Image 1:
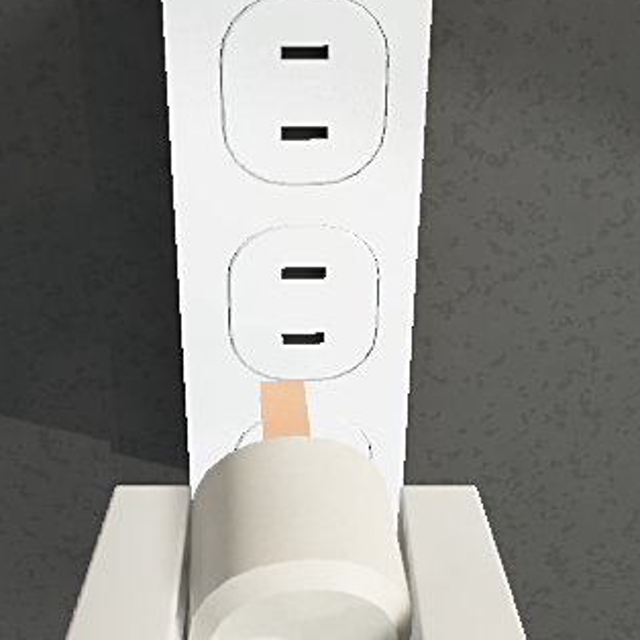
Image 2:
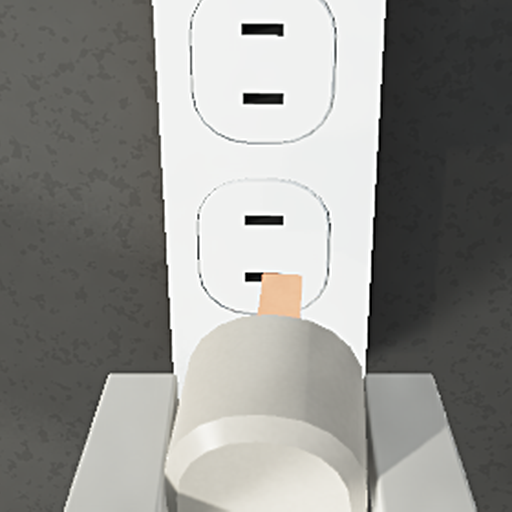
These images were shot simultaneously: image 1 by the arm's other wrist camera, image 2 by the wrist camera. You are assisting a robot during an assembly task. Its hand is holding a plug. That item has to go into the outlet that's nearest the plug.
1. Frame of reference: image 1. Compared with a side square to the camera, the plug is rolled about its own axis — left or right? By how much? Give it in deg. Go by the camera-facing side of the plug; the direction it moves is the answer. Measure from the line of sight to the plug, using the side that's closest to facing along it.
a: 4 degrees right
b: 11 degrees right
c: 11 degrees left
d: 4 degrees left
a

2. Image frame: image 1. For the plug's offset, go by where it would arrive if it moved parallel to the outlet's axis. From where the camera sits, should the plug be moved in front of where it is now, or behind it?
in front

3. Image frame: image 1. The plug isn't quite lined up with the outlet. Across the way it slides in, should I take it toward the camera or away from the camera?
toward
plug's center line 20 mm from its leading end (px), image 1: (291, 527)
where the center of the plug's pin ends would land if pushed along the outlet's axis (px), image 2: (284, 231)
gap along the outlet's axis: 22 mm
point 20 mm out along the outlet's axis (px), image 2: (259, 321)
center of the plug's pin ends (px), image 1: (281, 417)
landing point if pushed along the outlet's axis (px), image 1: (280, 327)
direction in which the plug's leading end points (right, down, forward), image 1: [-0.07, -0.45, 0.89]
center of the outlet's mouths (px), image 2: (263, 249)
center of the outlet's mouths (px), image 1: (303, 306)
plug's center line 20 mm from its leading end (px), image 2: (273, 400)
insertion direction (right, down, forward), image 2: [0.03, -0.41, 0.91]
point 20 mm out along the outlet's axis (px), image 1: (307, 386)

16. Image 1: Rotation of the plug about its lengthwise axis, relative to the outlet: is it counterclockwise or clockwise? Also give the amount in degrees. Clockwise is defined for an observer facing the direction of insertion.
0 degrees
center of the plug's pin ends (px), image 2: (282, 309)
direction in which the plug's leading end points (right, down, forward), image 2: [0.07, -0.39, 0.92]

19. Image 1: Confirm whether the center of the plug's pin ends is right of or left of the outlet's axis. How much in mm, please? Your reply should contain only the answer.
left, 4 mm

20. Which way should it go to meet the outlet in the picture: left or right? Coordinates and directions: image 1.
Right

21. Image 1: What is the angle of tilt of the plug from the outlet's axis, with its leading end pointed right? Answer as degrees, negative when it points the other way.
-3

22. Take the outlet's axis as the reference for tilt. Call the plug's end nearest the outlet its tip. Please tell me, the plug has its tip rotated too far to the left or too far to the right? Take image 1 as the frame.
Too far to the left.
